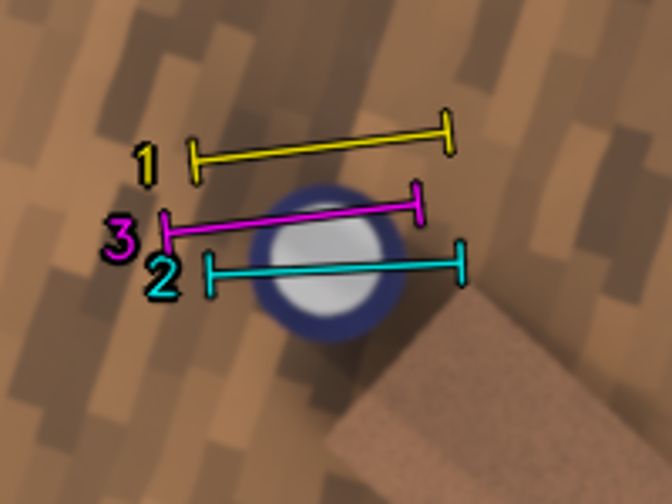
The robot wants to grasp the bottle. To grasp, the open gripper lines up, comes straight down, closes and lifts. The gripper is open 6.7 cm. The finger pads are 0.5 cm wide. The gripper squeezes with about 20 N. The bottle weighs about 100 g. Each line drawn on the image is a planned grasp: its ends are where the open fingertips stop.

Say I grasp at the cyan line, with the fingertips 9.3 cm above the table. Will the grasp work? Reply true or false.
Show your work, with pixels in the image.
Open fingertips: [209, 275] and [461, 262]
Way in: clear.
The fingers overlap it by 2.4 cm from their tips.
Width at the pads: 3.1 cm
Once gripped, the pads press on it about 25° from head-on.
Weight: about 100 g
Center of mass: [328, 265], 0.2 cm horizontally from the middle of where it's gripped
The pads can hold that.
Answer: true
